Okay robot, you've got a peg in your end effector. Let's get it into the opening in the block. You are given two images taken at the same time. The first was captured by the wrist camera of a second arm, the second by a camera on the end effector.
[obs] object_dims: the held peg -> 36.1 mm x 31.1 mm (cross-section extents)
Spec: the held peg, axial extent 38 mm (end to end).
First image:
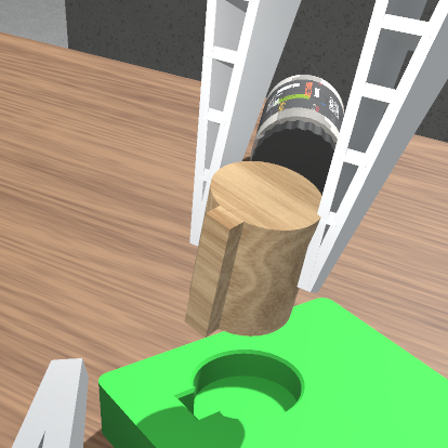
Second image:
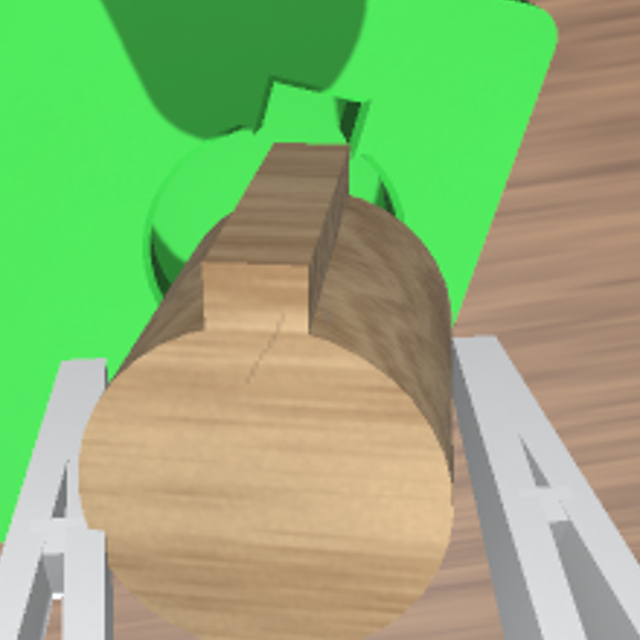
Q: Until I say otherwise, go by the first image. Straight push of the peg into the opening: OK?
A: No. Tilt the peg's back end 9° to the left and 10° further from the camera, pivoting on its leading end. Twist it 16° clockwise, as seen from its back end. Shift the peg 3.4 mm to the right and 2.3 mm further from the camera. Then push it straight in.
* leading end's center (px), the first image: (241, 299)
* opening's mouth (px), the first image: (247, 382)
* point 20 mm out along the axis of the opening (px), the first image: (250, 331)
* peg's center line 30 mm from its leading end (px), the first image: (261, 218)
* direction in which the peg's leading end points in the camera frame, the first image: [-0.22, 0.71, 0.67]
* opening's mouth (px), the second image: (274, 249)
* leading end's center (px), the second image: (311, 322)
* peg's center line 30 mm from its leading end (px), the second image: (273, 452)
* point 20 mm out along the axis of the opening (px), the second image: (288, 307)
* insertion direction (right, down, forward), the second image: [-0.04, -0.42, 0.91]
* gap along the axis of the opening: 32.8 mm
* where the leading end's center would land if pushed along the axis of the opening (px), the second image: (284, 222)
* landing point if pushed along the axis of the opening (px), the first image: (236, 386)
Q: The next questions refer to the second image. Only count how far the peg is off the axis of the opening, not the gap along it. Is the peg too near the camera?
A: Yes
